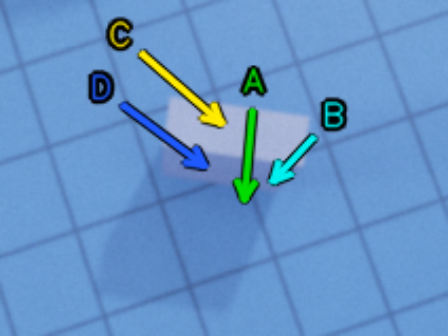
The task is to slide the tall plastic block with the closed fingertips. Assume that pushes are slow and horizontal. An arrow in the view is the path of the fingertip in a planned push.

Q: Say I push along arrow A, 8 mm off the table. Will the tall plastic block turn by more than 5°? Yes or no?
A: Yes
